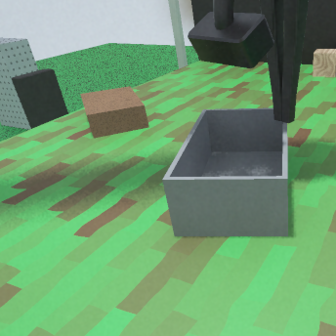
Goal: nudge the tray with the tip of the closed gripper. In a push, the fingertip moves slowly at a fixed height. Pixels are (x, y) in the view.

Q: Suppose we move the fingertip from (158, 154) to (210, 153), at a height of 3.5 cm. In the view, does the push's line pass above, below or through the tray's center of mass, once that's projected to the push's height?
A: Through it

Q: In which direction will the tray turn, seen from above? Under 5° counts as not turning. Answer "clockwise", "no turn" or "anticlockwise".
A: no turn
